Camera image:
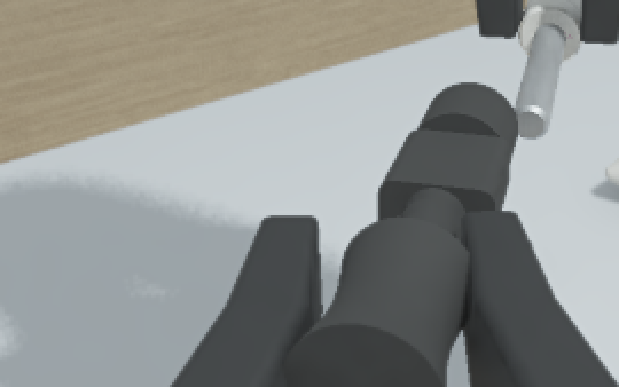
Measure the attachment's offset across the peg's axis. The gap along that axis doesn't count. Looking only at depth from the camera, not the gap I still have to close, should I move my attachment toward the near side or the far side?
Toward the near side.
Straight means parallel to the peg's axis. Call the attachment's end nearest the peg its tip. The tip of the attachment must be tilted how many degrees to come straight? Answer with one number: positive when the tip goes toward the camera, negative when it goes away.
+4.2°
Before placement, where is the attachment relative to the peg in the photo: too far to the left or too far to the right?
It's too far to the left.
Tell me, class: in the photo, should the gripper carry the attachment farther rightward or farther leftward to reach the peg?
It should carry it farther rightward.
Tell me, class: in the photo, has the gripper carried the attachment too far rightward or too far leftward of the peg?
It has carried it too far leftward.
